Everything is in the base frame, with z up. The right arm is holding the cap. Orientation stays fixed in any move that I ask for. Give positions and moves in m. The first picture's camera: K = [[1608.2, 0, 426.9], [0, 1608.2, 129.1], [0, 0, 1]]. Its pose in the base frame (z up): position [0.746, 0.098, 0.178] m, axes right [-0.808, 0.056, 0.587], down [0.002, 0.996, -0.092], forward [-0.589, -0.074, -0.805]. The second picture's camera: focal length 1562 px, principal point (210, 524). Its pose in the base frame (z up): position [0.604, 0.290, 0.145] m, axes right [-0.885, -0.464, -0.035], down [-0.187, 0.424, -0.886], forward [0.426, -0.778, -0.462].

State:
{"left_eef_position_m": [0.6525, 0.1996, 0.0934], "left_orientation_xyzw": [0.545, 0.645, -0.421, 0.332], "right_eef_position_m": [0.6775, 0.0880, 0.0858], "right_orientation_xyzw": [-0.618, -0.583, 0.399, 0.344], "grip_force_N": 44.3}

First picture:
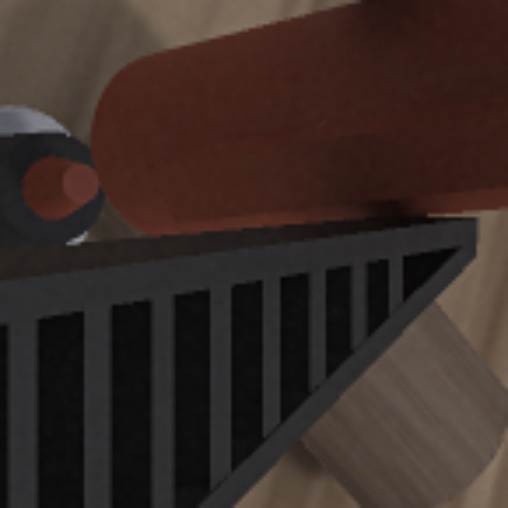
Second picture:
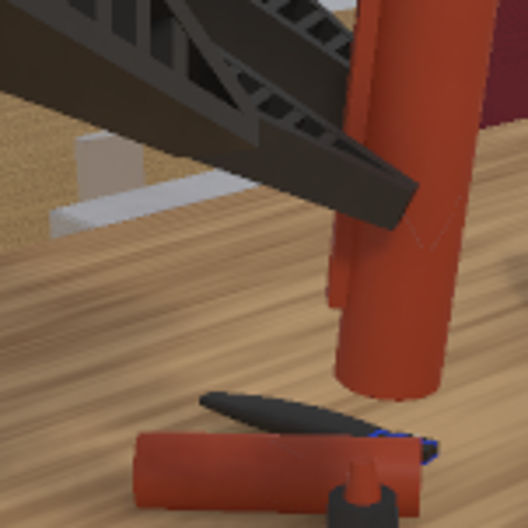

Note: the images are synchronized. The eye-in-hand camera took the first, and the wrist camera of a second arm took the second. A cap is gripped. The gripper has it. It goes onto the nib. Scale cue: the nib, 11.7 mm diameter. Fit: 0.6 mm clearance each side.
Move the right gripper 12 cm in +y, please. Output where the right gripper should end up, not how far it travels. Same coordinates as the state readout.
[0.6775, 0.2080, 0.0858]
